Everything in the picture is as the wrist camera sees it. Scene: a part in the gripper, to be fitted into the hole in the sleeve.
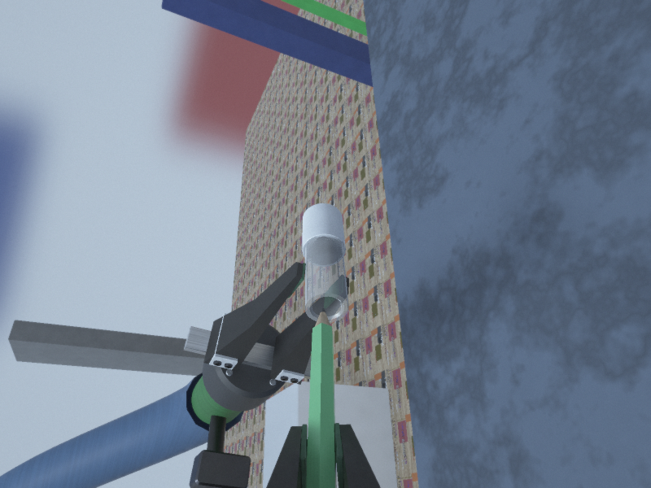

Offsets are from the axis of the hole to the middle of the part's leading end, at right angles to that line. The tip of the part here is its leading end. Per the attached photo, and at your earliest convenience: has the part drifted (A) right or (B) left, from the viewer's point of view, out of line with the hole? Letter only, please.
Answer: B
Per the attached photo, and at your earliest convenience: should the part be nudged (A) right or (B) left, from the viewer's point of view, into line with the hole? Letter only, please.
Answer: A
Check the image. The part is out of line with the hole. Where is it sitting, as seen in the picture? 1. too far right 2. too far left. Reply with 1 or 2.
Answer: 2
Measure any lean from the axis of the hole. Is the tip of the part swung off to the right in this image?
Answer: Yes.
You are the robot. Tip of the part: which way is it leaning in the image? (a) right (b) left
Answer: a
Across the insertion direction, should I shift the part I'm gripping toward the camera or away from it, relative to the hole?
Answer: I should shift it away from the camera.
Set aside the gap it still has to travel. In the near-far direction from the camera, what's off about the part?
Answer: It's too near the camera.
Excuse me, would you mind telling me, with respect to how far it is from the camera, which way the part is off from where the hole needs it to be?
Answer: Too near the camera
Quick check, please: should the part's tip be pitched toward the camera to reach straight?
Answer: Yes
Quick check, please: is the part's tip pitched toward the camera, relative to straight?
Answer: No
